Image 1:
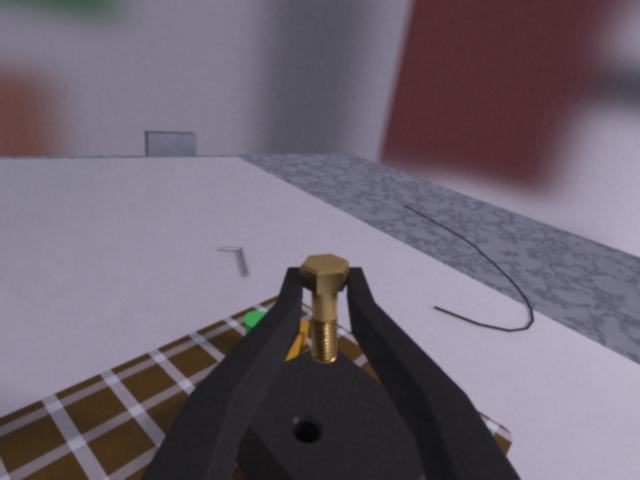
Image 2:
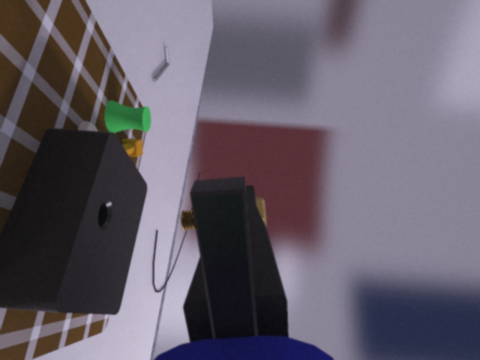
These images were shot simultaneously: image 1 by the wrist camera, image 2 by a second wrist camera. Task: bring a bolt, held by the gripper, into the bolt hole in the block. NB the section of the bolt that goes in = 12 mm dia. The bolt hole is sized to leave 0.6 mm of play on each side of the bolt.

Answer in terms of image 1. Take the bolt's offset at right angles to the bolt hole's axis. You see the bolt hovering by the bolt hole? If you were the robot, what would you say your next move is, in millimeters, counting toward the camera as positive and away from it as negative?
+4.3 mm

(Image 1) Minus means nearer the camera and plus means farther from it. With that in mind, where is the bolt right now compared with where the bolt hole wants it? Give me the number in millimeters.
+4.3 mm

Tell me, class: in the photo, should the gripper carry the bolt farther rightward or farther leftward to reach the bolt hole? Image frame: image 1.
It should carry it farther leftward.

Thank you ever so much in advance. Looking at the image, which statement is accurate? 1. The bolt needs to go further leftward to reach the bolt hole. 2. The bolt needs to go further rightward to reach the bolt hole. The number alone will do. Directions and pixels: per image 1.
1

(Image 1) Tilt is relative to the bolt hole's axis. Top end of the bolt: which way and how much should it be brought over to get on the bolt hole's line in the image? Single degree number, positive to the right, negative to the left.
8.7°

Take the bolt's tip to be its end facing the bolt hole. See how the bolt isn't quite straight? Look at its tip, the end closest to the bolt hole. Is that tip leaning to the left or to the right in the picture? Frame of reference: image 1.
Right

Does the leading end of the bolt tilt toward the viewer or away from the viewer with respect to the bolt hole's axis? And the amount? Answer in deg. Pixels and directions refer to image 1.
Toward, 1.2°
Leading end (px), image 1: (324, 355)
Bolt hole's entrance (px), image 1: (306, 428)
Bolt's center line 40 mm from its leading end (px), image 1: (324, 278)
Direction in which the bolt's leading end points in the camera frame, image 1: [0.00, 0.93, 0.36]
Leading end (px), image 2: (182, 220)
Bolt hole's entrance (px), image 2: (105, 214)
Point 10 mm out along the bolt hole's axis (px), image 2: (123, 215)
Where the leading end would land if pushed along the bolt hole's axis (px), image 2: (109, 215)
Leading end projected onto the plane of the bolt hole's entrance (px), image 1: (311, 422)

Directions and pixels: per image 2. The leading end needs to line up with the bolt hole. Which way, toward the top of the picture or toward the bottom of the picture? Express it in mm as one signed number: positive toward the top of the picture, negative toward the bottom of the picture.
0.0

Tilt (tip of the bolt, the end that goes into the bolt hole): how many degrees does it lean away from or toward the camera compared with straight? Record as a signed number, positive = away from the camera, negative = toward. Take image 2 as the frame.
2.3°

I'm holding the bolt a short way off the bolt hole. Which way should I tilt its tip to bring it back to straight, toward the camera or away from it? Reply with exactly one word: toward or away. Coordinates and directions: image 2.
toward
